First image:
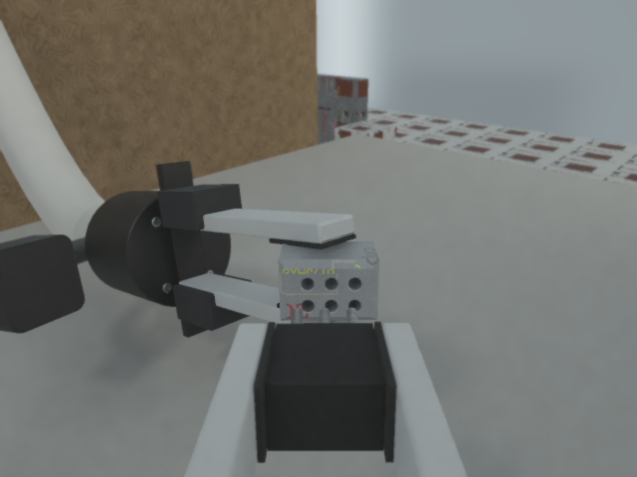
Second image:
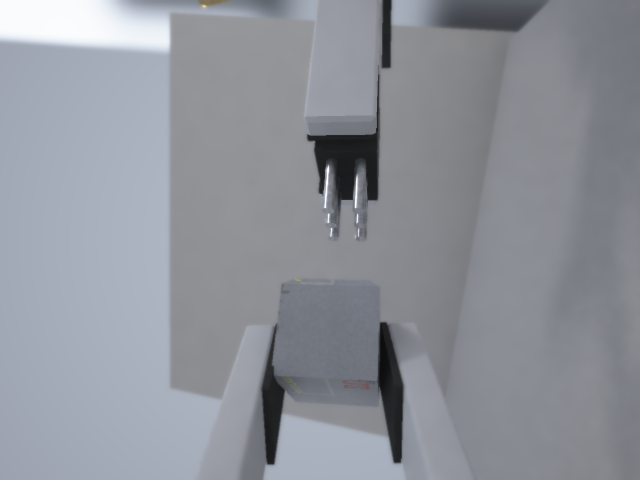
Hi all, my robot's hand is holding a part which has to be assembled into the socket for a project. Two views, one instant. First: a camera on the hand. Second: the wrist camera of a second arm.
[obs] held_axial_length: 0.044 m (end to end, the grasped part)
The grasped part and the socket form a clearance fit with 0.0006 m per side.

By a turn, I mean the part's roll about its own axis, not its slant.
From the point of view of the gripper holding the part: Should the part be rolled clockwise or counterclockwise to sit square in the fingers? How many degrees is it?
0°
